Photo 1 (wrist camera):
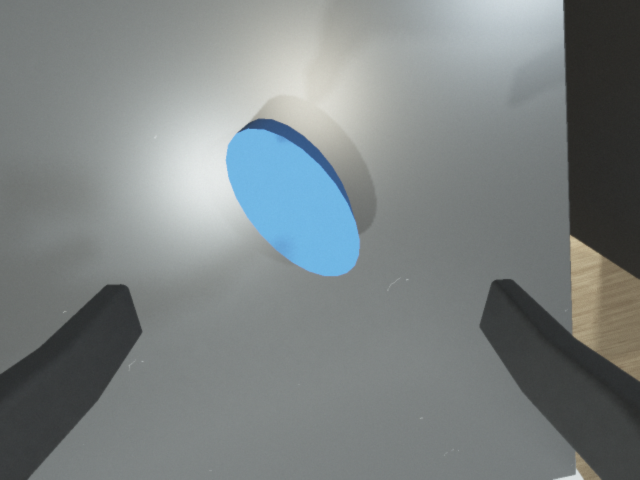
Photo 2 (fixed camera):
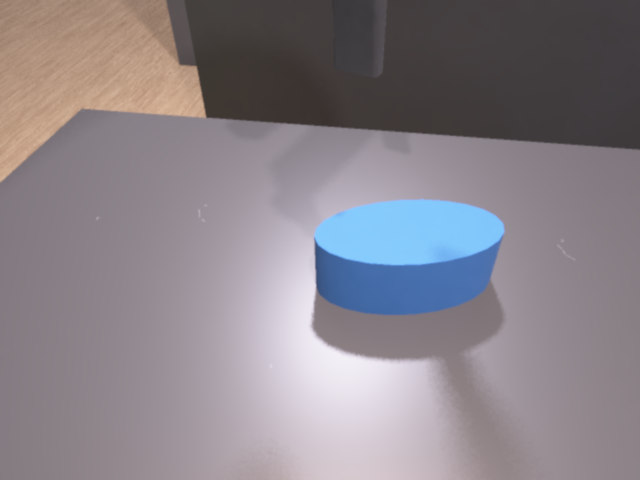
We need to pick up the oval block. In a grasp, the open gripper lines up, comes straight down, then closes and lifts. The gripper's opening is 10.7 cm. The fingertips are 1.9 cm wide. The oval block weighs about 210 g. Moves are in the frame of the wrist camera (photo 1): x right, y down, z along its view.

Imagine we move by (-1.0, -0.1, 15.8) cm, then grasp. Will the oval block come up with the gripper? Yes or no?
No

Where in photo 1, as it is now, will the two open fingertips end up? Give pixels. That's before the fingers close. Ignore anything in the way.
(235, 266) and (372, 264)

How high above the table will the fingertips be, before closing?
1.7 cm

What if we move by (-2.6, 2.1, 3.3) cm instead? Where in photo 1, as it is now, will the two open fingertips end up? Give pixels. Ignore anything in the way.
(116, 345) and (382, 340)

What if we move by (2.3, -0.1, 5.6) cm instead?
(250, 282) and (475, 280)

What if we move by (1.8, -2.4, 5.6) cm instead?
(239, 233) and (464, 231)

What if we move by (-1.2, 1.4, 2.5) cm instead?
(141, 332) and (423, 328)
